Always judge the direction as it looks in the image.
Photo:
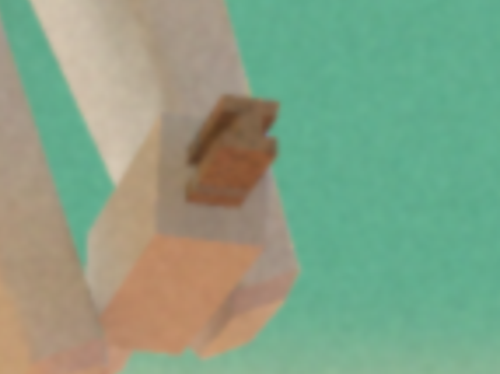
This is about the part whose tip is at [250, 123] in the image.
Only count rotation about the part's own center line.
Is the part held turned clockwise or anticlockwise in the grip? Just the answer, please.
Clockwise
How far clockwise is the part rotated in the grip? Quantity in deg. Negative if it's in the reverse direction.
25
